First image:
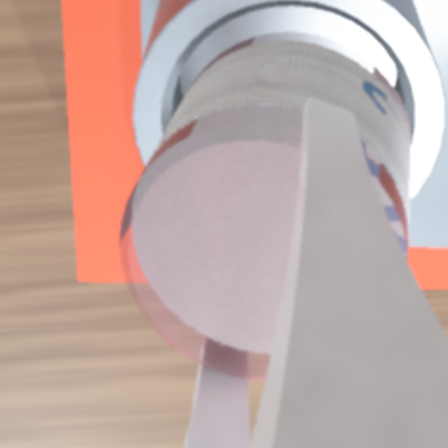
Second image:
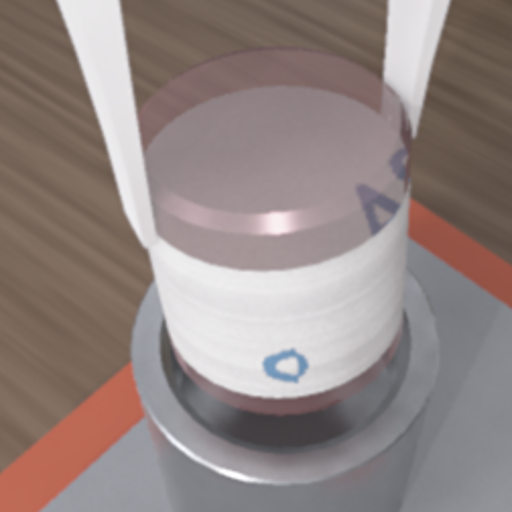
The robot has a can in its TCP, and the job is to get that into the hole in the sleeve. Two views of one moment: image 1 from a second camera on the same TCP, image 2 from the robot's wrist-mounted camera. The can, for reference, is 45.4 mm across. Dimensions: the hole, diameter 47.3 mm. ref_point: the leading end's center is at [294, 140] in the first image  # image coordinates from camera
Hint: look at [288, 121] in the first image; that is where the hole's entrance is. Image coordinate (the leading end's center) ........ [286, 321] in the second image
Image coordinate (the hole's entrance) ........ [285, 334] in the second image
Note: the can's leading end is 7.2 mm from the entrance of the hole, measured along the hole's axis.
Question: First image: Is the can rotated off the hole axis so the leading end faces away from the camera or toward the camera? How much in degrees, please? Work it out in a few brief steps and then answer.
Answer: Leading end at [294, 140]
30 mm back along its center line: [275, 207]
If it were straight, that would be at [297, 216]
The difference has a component of 9.0 px toward the camera
At about 5.13 px/mm, that's 9.0 / 5.13 = 1.8 mm
Its rear end leans asin(1.8 / 30) = 3° that way, so its leading end points away from the camera
=> 3° away
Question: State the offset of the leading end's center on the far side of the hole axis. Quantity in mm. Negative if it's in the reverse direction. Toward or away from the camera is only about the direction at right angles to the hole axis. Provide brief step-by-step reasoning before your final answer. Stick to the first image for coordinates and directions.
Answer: The first image: leading end at [294, 140], hole at [288, 121]
The second image: leading end at [286, 321], hole at [285, 334]
Let g be the gap along the axis, d the offset away from the first image's camera, and s the offset to the right in the first image
s ≈ 1.0 mm
In the first image it looks 3.7 mm out along the axis: 0.42 g + 0.91 d = 3.7
In the second image it looks 2.6 mm out along the axis: 0.51 g - 0.66 d - 0.55 s = 2.6
Solving: g = 7.2 mm, d = 0.8 mm
=> 0.8
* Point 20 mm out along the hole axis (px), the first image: [289, 167]
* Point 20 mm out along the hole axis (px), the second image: [285, 279]
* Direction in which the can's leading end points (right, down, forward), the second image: [0.06, 0.70, 0.71]
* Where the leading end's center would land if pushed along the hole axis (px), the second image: [286, 339]
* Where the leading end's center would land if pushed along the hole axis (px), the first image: [293, 124]
